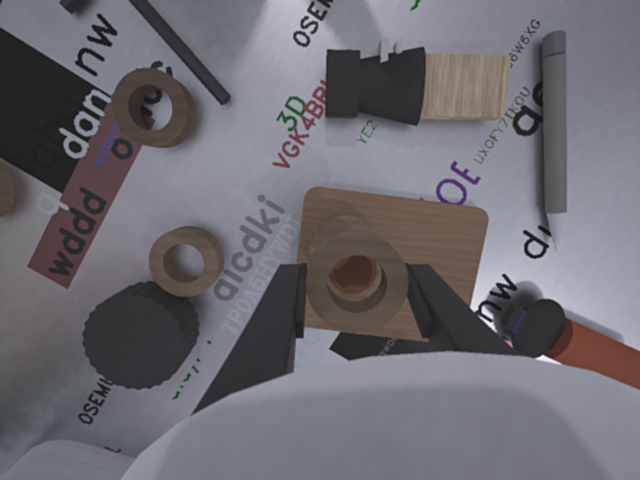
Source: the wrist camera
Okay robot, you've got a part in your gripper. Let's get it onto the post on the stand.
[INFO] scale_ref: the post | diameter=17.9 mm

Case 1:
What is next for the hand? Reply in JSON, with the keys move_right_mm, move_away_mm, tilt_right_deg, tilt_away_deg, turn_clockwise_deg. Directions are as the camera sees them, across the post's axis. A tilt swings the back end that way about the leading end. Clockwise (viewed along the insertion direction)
{"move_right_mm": 0.0, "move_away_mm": 0.0, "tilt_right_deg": 0, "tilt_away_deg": 0, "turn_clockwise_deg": 0}
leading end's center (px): x=354, y=274
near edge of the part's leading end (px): x=339, y=231
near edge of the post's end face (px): x=346, y=253
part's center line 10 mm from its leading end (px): x=356, y=283
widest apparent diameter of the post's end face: 39 px
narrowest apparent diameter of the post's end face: 37 px
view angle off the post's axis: 16 degrees
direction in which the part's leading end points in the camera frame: [0.00, -0.18, 0.98]
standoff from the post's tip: 4.3 mm
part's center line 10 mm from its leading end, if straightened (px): x=356, y=283
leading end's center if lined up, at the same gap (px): x=354, y=274
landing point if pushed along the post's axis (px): x=352, y=271
